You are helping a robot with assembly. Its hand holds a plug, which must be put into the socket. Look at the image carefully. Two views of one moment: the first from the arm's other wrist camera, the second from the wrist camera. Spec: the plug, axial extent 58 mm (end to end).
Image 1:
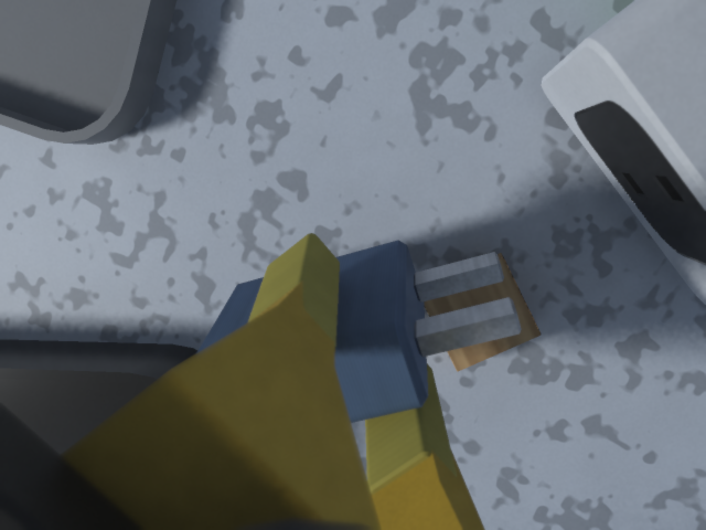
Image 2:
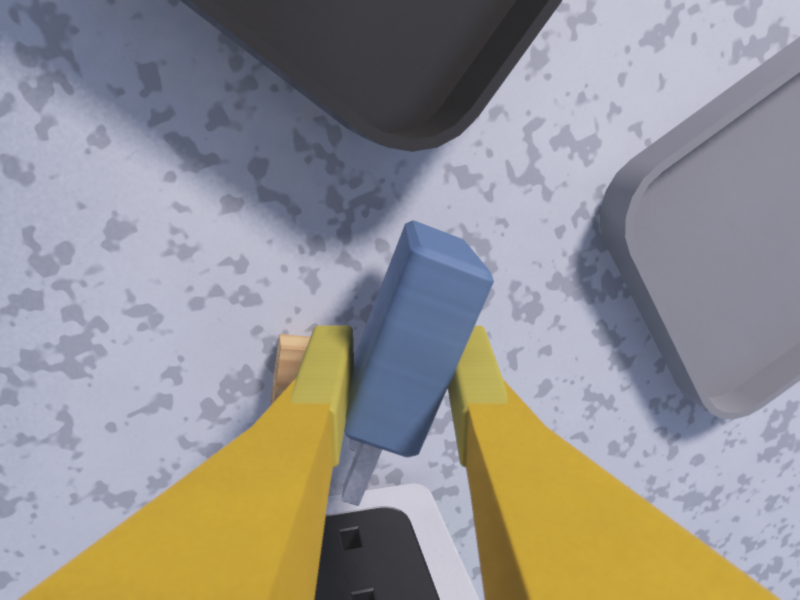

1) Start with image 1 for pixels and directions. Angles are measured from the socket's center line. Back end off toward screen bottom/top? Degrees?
Toward screen top, 21.2°
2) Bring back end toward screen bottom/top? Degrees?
Toward screen bottom, 21.2°
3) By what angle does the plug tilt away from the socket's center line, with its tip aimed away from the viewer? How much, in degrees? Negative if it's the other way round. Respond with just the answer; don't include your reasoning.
4.3
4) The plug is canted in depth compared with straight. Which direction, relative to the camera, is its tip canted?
Away from the camera
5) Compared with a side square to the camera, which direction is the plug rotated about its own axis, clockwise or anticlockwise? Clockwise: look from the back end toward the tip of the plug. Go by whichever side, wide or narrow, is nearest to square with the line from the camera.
Clockwise
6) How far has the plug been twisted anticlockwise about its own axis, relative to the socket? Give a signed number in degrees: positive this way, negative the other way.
-13.6
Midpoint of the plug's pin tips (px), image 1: (508, 288)
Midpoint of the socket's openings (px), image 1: (649, 187)
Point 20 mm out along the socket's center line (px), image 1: (553, 254)
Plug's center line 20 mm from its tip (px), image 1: (404, 314)
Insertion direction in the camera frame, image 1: [0.78, -0.59, -0.21]
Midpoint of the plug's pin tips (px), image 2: (353, 469)
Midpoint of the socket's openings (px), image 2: (357, 568)
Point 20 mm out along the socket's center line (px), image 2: (355, 504)
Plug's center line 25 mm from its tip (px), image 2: (390, 377)
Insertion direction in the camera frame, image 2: [0.00, 0.94, 0.34]
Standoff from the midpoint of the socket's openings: 30 mm
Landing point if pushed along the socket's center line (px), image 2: (356, 568)
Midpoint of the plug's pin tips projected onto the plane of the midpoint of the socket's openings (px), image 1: (649, 188)
